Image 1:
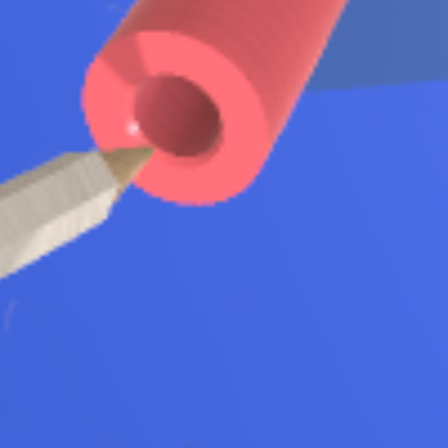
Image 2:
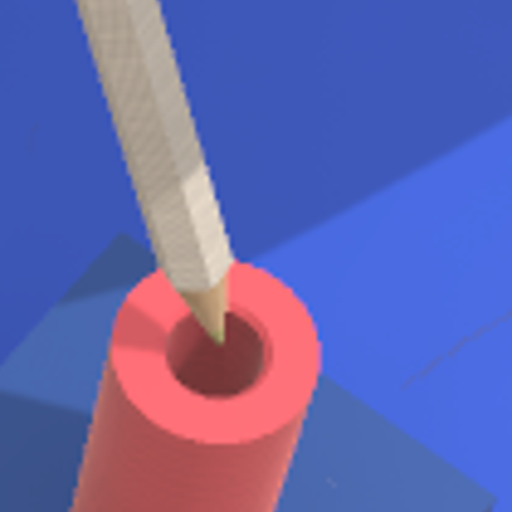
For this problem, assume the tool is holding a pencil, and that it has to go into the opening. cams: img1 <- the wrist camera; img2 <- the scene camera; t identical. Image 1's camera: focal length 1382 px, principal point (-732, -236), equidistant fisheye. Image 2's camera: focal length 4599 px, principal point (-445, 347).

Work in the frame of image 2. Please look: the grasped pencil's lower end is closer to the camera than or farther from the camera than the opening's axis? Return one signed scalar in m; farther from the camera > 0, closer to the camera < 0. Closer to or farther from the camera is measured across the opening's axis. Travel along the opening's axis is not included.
-0.0014
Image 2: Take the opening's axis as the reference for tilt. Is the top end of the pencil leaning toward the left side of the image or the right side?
Left side
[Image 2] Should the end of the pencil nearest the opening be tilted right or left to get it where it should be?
left
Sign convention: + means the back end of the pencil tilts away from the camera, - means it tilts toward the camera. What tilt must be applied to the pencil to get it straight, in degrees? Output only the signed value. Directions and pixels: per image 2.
-7
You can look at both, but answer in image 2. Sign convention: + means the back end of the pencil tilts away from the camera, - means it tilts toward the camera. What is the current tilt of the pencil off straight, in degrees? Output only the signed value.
+7
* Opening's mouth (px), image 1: (173, 120)
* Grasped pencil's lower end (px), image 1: (151, 149)
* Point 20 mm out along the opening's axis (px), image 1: (110, 214)
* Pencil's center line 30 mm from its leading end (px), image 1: (26, 217)
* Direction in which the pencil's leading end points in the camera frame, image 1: [0.91, -0.07, 0.41]
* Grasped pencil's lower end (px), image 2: (219, 341)
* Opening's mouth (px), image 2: (215, 349)
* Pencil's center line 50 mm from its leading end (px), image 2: (147, 102)
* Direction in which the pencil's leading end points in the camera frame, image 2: [0.29, 0.61, 0.74]
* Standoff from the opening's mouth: 0.0053 m
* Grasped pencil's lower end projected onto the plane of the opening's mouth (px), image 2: (214, 358)
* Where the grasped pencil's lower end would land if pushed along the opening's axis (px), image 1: (167, 125)
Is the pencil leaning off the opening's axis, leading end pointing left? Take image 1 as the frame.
No
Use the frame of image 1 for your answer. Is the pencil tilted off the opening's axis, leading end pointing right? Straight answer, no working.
Yes
